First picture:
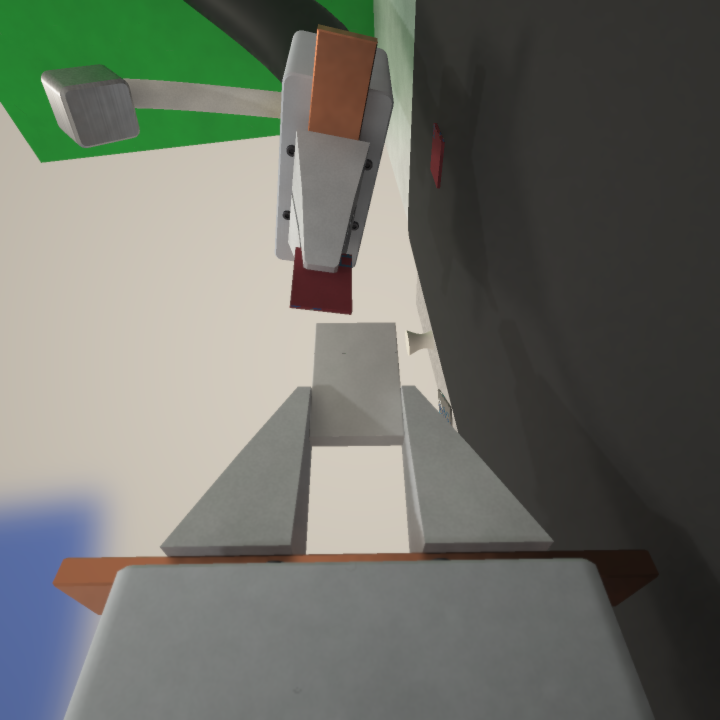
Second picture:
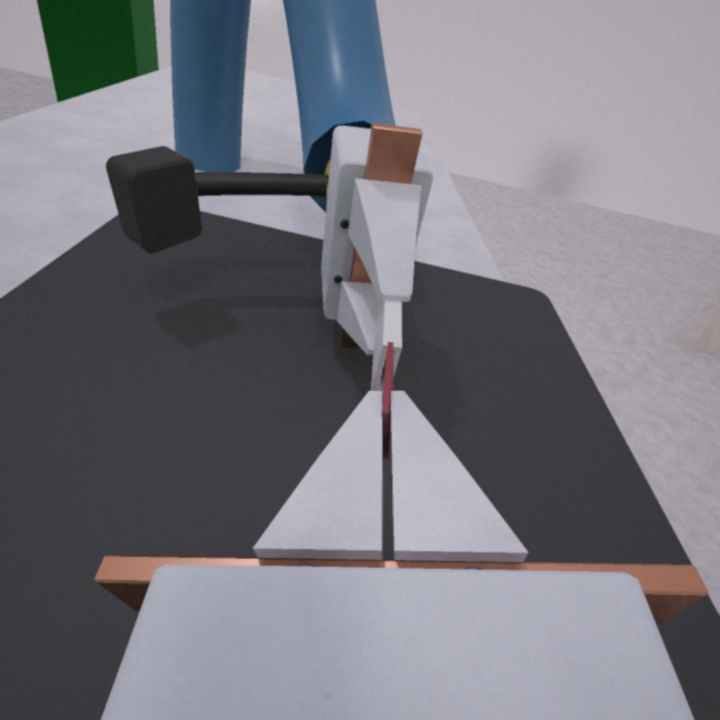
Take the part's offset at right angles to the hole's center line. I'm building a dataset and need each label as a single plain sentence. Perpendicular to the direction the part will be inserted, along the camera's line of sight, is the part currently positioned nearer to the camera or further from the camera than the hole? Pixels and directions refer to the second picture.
It is positioned nearer to the camera.
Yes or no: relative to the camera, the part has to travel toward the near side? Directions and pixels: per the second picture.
No
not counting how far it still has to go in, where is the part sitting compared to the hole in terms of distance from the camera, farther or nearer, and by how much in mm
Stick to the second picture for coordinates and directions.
nearer, 13 mm
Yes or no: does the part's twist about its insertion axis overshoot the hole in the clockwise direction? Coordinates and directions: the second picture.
No
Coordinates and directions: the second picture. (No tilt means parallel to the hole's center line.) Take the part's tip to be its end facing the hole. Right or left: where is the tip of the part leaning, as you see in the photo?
right
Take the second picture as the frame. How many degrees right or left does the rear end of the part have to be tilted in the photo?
2° right.
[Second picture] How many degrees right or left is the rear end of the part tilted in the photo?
2° left.
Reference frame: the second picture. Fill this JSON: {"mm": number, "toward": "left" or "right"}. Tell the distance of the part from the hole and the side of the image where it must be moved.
{"mm": 2, "toward": "left"}
